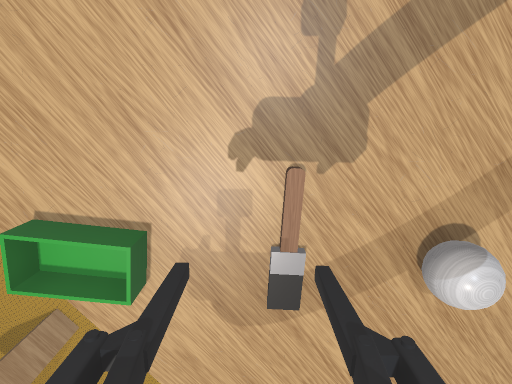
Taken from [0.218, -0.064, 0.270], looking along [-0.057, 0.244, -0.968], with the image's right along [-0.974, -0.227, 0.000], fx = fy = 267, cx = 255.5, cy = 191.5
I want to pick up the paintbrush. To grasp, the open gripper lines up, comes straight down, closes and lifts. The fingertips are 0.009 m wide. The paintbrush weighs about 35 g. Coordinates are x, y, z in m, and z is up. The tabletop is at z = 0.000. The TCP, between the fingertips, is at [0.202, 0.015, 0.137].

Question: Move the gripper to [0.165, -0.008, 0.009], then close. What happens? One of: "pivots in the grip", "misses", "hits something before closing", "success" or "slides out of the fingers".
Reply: success

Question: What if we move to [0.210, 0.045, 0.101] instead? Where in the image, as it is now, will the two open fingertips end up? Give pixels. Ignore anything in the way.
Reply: [182, 278] and [280, 280]

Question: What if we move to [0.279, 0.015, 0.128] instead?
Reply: [58, 234] and [181, 237]

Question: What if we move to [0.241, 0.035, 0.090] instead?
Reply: [148, 248] and [243, 251]
